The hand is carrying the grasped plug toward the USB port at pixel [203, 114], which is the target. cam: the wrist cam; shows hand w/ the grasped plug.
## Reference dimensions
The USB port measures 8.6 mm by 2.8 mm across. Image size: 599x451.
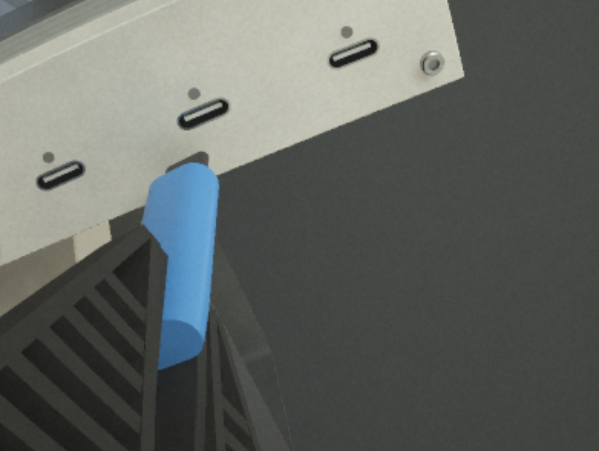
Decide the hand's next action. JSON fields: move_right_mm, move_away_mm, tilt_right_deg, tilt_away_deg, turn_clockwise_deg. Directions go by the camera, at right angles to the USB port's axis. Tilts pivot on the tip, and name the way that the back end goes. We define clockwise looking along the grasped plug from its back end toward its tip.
{"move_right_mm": 4.4, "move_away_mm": -8.3, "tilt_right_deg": 10, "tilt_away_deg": 1, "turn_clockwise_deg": 9}
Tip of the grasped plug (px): (187, 164)
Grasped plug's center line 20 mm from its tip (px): (176, 236)
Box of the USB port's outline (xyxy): [179, 99, 228, 128]

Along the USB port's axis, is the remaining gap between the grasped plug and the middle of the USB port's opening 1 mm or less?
Yes
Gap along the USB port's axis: 0.8 mm
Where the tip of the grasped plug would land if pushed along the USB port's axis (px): (186, 161)
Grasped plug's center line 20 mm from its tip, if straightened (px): (200, 233)
